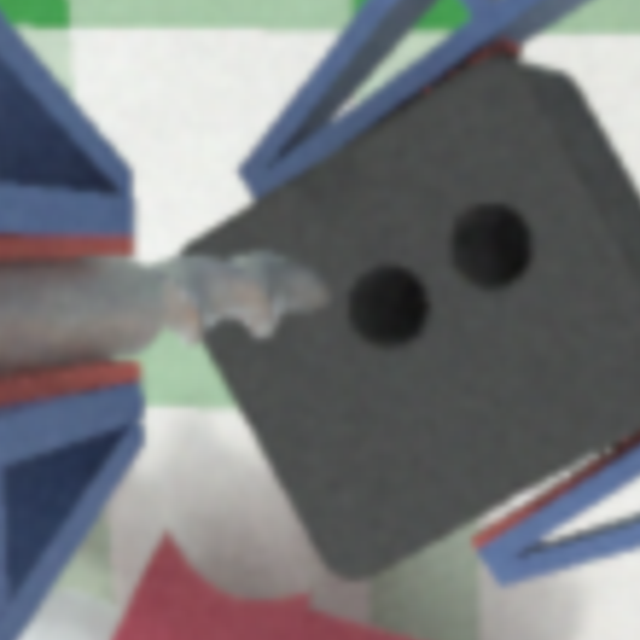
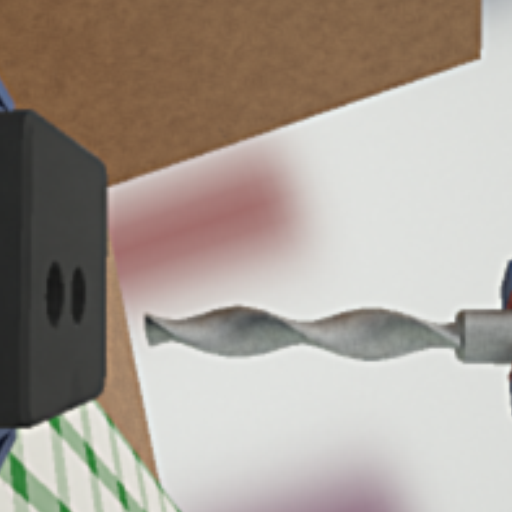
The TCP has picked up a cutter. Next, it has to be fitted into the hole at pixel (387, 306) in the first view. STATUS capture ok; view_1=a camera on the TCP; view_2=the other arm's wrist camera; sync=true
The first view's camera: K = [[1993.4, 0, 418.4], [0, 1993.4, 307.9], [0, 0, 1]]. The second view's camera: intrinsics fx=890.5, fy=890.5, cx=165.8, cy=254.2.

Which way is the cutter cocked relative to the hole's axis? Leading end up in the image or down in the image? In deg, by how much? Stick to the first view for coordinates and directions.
1° down

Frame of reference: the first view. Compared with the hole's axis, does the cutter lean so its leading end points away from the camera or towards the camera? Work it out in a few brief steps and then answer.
If it were straight, the cutter would be seen about 20° from end-on
It's seen about 17° from end-on
Its back end leans 20 - 17 = 3° towards the camera, so its leading end points away from the camera
=> Away

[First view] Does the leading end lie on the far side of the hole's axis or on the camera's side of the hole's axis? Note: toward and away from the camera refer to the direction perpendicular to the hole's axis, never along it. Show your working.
The first view: leading end at x=294, y=292, hole at x=387, y=306
The second view: leading end at x=148, y=330, hole at x=78, y=296
Let g be the gap along the axis, d the offset away from the first view's camera, and s the offset downward in the first view
s ≈ -2.2 mm
In the first view it looks 6.1 mm out along the axis: 0.29 g + 0.96 d + 0.03 s = 6.1
In the second view it looks 7.4 mm out along the axis: 0.97 g + 0.23 d + 0.08 s = 7.4
Solving: g = 6.8 mm, d = 4.4 mm
=> Far side
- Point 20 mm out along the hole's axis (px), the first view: x=295, y=326
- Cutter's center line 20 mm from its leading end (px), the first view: x=194, y=300
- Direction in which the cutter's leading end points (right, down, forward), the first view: [0.23, -0.03, 0.97]
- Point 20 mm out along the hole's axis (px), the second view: x=273, y=297
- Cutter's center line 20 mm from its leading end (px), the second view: x=340, y=333
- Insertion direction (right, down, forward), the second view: [-0.99, 0.00, 0.15]
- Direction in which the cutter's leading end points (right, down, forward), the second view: [-0.98, 0.00, 0.20]
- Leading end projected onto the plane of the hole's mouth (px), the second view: x=86, y=329
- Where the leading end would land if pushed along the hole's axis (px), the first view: x=325, y=287

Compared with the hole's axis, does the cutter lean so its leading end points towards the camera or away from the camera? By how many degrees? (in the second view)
3° away

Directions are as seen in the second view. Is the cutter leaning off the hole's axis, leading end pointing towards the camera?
No
